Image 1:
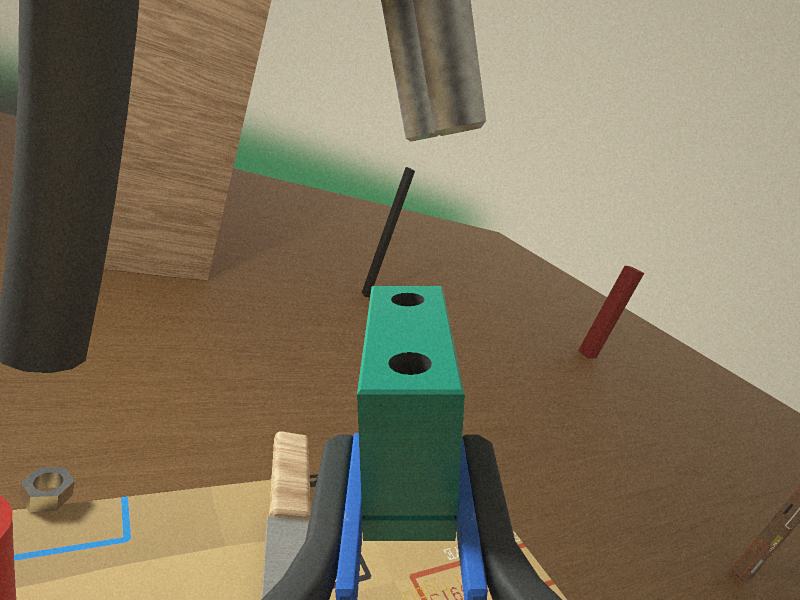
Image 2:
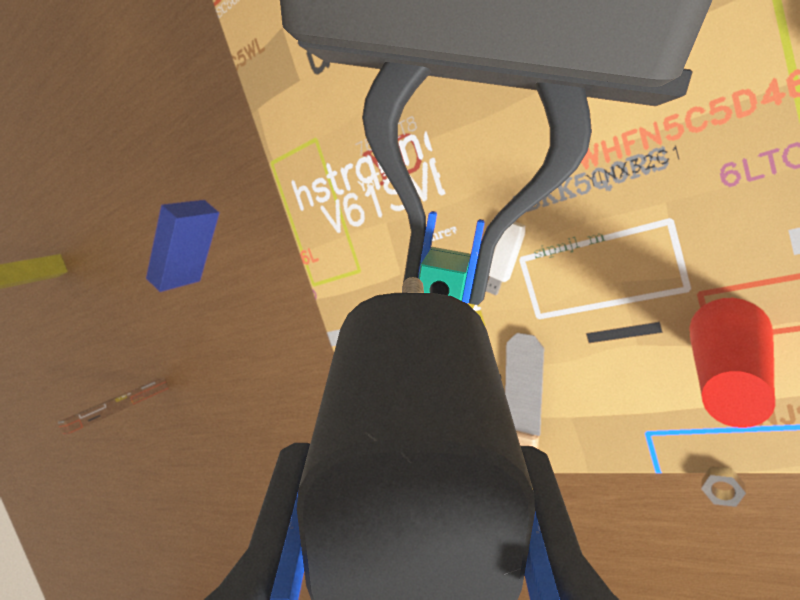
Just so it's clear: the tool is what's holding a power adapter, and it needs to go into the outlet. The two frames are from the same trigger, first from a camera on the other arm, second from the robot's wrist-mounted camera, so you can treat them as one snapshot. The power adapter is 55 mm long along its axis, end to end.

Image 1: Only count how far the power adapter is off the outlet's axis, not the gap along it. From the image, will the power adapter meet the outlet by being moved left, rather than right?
Yes
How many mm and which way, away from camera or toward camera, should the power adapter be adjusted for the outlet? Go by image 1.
8 mm away from the camera.
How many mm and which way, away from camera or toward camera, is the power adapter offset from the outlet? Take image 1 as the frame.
8 mm toward the camera.
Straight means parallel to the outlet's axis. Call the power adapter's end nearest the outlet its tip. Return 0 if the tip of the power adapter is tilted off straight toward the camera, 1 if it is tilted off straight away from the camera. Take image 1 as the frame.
0
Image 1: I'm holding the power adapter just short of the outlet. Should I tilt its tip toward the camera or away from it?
Away from the camera.
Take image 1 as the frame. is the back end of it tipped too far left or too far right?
left
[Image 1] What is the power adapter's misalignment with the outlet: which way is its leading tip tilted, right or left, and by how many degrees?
Right, 11 degrees
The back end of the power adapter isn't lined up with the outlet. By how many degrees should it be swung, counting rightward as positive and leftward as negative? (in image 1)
+11°
